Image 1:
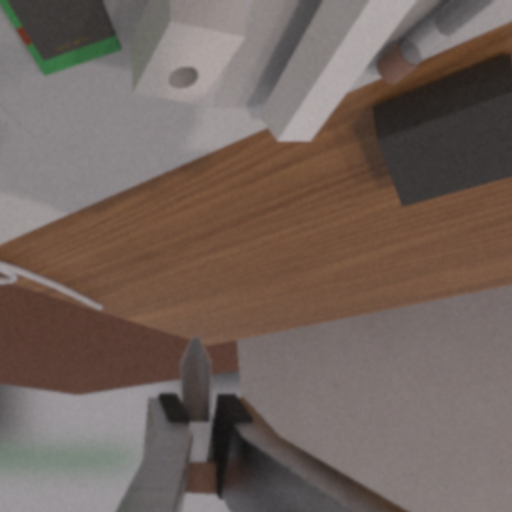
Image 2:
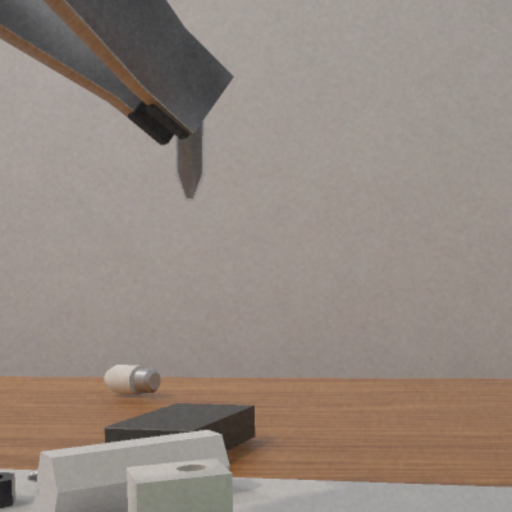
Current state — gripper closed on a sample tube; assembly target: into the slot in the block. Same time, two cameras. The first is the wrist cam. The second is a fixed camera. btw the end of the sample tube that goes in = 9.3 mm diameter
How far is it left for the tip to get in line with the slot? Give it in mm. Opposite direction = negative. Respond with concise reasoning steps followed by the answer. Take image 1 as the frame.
Tip at [195, 336], slot at [183, 77]
Gap along the axis ≈ 88.6 mm
Pushed straight in, it lands at [181, 82]
Its miss has a component of 2.0 px left
Scale that way ≈ 3.11 px/mm
Offset = 2.0 / 3.11 = 0.6 mm
So: -0.6

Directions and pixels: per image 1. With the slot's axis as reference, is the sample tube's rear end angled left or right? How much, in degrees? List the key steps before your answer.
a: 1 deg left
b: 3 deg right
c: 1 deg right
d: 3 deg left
Tip at [195, 336]
30 mm back along its center line: [195, 436]
If it were straight, that would be at [201, 436]
The difference has a component of 5.8 px left
At about 3.57 px/mm, that's 5.8 / 3.57 = 1.6 mm
Its rear end leans asin(1.6 / 30) = 3° that way, so its tip points right
So: d

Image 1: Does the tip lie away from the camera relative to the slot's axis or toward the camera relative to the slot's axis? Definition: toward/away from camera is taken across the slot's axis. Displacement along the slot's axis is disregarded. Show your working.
Image 1: tip at [195, 336], slot at [183, 77]
Image 2: tip at [189, 200], slot at [191, 467]
Let g be the gap along the axis, d the offset away from image 1's camera, and s the offset to the right in image 1
s ≈ -0.6 mm
In image 1 it looks 69.1 mm out along the axis: 0.77 g + 0.64 d = 69.1
In image 2 it looks 1.8 mm across the axis (right is positive): 0.78 d - 0.63 s = 1.8
Solving: g = 88.2 mm, d = 1.8 mm
So: away
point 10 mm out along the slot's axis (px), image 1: [184, 104]
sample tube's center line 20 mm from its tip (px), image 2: [189, 138]
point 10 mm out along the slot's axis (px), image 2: [190, 438]
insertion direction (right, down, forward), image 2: [0.01, 1.00, 0.08]
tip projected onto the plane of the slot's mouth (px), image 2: [196, 467]

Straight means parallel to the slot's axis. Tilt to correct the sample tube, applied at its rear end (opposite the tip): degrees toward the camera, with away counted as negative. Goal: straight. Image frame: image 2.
-2°

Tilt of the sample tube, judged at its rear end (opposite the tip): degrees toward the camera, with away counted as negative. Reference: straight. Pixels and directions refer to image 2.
2°
